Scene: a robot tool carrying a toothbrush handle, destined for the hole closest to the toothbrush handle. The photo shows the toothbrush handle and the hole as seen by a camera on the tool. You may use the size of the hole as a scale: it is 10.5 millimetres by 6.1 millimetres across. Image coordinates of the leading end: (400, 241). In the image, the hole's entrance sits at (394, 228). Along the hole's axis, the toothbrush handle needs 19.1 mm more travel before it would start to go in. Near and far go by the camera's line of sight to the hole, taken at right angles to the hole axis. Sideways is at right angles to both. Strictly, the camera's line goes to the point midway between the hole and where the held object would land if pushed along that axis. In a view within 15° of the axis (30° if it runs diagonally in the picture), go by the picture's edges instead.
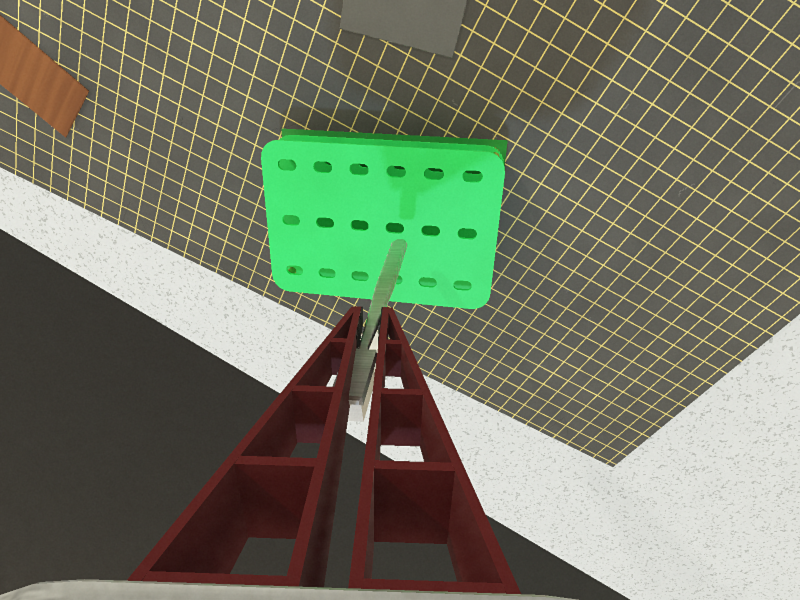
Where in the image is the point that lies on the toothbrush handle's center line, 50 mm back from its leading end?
(382, 292)

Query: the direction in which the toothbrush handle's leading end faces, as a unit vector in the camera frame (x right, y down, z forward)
[0.16, -0.55, 0.82]

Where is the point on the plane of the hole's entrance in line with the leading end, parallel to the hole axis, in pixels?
(406, 229)

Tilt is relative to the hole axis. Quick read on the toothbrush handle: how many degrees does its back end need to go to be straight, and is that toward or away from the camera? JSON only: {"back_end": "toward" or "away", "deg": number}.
{"back_end": "toward", "deg": 7}

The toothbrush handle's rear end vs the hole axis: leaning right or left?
right

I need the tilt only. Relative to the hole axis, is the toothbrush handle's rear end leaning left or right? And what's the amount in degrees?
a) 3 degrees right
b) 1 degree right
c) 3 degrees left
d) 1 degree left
a

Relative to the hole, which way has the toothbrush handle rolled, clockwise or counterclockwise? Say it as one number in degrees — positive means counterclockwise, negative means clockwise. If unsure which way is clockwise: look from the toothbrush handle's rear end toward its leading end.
+4

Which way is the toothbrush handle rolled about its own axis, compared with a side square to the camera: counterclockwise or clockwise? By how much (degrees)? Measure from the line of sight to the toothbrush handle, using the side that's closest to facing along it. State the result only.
counterclockwise, 20 degrees

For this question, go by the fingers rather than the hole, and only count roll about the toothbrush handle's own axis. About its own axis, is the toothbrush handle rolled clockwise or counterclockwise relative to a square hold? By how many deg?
counterclockwise, 4 degrees
